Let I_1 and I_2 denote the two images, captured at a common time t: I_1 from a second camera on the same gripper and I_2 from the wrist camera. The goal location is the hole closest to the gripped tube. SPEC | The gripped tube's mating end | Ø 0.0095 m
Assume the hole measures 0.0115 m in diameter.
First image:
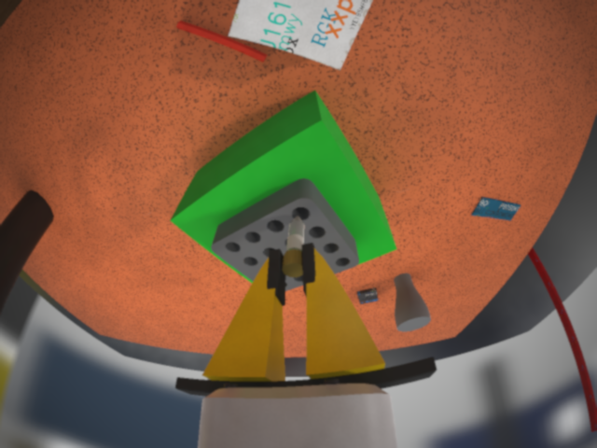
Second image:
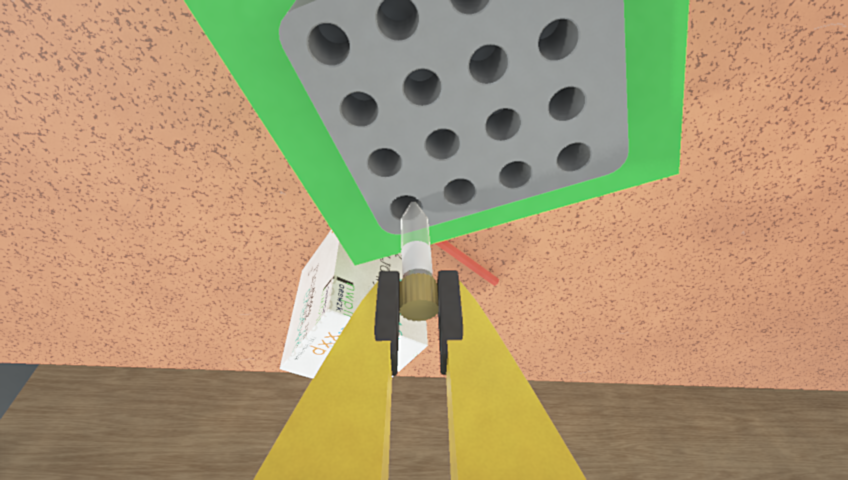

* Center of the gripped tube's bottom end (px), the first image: (297, 217)
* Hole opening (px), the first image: (300, 214)
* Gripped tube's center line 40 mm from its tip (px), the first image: (294, 262)
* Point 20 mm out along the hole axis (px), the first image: (300, 236)
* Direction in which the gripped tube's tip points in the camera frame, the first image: [0.04, -0.62, 0.79]
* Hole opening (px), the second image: (406, 208)
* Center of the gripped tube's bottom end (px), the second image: (413, 204)
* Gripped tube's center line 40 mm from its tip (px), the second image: (418, 295)
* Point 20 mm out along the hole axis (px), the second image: (407, 245)
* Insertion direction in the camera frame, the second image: [-0.05, -0.65, 0.76]
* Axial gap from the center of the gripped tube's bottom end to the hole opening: 0 mm
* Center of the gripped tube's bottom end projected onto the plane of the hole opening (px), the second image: (413, 203)
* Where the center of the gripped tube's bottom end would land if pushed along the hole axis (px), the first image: (297, 217)

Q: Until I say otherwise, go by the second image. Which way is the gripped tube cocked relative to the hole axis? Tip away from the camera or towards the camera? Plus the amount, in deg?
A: Towards, 6°

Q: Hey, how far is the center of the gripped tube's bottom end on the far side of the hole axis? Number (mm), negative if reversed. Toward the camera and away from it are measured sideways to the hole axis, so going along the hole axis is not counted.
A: -2

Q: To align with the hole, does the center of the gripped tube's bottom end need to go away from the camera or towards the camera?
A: Away

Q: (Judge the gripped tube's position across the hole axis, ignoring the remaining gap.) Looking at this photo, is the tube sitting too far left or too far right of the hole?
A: It's sitting too far right.

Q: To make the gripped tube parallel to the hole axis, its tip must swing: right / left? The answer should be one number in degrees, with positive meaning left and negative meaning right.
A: 0

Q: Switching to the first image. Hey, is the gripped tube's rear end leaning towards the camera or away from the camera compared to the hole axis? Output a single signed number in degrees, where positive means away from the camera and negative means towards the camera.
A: -6

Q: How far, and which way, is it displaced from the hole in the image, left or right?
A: 2 mm left

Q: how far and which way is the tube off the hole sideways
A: 2 mm left
